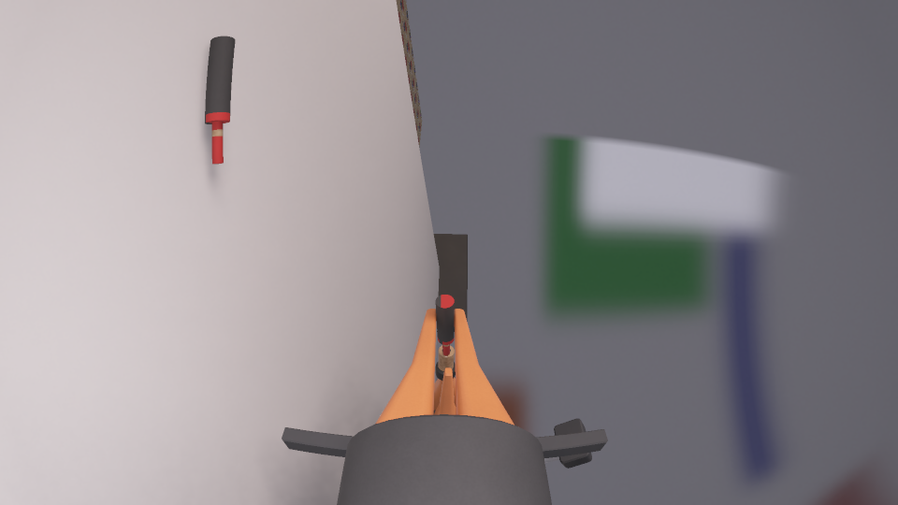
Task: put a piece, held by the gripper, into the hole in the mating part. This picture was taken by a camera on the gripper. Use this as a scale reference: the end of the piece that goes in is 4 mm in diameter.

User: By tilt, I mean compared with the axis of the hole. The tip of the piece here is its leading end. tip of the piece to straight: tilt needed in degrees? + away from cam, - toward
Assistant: -3.5°
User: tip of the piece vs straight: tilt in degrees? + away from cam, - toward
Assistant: +3.5°
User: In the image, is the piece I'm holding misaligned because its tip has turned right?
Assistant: Yes
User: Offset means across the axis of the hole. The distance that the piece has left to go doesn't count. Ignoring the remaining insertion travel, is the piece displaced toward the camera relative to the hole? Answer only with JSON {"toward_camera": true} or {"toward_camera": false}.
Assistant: {"toward_camera": true}
